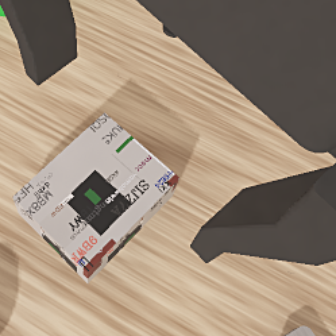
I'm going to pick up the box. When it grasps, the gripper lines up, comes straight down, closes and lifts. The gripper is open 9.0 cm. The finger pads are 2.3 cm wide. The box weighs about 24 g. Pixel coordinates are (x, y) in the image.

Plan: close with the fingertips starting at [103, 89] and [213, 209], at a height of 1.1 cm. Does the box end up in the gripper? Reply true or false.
false
